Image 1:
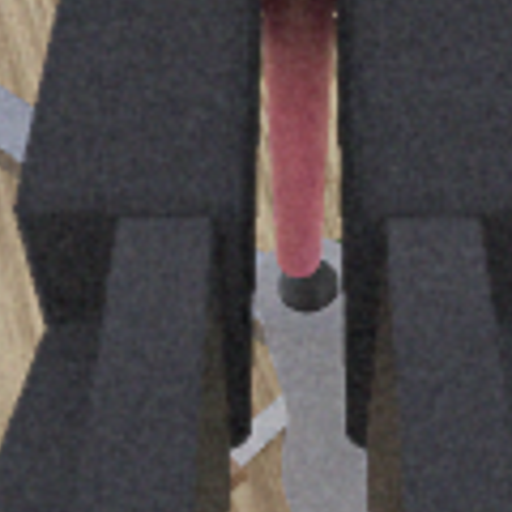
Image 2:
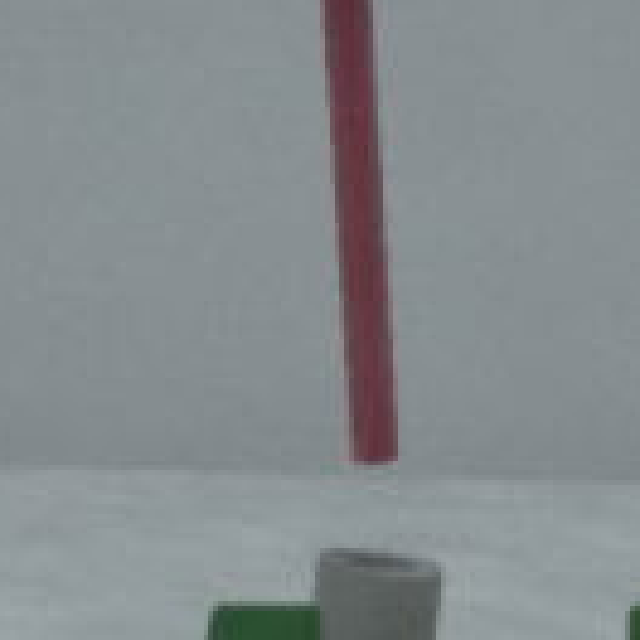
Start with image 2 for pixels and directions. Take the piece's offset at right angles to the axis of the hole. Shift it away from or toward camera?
Away

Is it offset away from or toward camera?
Toward

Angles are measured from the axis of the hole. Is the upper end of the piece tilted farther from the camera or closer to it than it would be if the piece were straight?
closer

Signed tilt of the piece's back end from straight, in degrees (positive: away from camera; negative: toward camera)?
-10.8°

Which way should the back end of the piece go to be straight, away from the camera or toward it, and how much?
Away from the camera, 10.8 degrees.

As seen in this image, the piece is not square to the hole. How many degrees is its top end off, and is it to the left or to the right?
10.0 degrees, to the left

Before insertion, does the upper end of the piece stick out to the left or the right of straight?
left

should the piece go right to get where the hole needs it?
yes

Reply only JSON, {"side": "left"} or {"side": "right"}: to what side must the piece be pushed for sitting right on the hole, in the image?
{"side": "right"}
